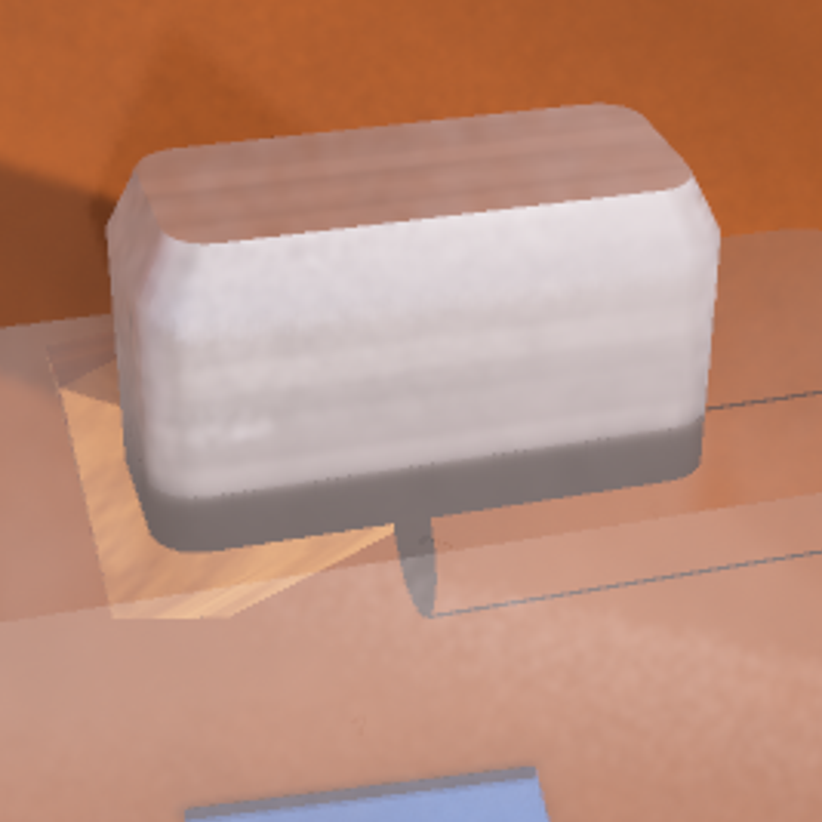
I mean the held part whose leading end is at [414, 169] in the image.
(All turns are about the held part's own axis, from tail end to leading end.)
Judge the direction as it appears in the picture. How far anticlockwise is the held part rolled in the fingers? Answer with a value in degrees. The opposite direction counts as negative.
+16

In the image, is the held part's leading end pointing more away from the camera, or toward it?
toward

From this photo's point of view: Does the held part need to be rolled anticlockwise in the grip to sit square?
no

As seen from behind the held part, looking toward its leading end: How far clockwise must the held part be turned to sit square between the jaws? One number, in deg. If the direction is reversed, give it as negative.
-16
